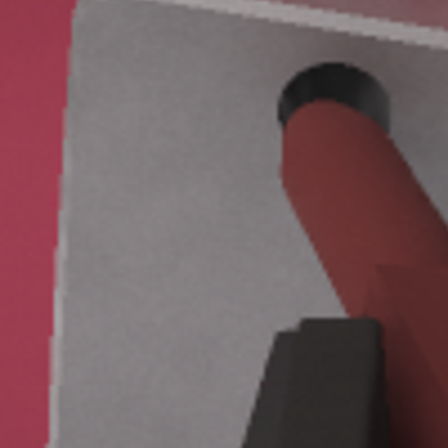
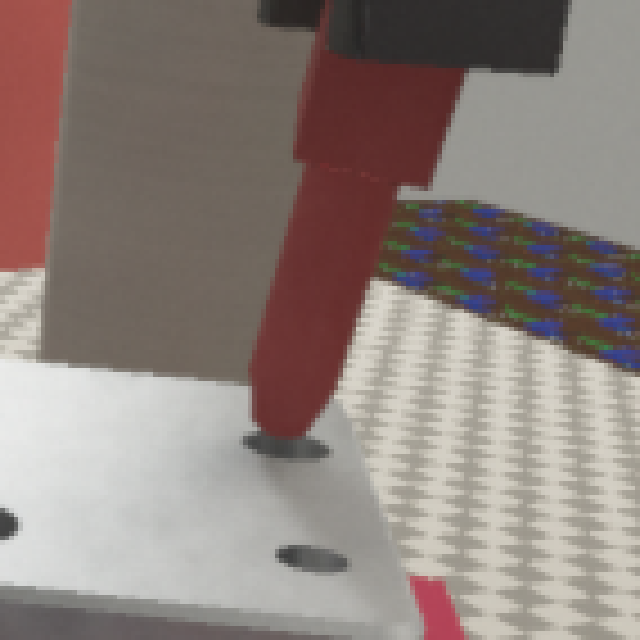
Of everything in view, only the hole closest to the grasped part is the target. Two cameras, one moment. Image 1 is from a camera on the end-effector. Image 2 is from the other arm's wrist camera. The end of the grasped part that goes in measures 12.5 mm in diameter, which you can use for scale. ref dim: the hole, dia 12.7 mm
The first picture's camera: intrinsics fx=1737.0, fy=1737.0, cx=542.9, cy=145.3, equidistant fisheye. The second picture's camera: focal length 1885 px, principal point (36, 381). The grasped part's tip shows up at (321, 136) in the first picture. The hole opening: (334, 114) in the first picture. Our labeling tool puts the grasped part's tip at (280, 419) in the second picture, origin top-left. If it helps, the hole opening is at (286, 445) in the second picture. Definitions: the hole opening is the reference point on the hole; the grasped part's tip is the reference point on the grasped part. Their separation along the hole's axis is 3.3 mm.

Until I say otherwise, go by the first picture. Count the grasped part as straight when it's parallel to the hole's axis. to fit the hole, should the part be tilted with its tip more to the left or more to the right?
right

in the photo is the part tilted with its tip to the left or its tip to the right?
left

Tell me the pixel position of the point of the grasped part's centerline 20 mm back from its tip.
(371, 223)

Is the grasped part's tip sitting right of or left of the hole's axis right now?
left

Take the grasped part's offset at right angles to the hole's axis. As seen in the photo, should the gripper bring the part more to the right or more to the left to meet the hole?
It should bring it more to the right.

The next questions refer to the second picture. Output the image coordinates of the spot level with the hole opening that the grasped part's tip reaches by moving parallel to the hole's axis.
(277, 442)

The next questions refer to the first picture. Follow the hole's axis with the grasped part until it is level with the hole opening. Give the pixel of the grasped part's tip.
(323, 121)

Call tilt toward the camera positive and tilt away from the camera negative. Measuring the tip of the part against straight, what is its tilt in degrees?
-6°

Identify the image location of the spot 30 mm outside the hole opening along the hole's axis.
(307, 263)

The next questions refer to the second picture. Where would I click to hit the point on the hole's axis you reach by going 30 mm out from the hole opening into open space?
(315, 234)

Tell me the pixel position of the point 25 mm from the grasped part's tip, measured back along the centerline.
(324, 269)
